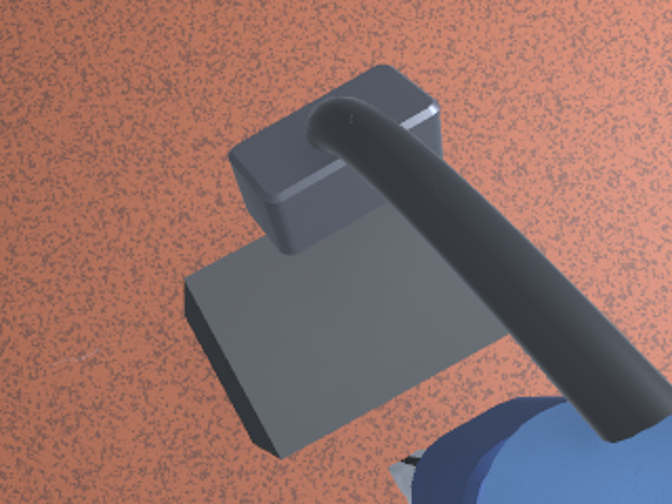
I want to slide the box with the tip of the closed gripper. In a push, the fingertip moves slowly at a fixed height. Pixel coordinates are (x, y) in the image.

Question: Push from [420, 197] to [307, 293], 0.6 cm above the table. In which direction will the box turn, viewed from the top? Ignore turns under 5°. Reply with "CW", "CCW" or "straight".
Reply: CCW
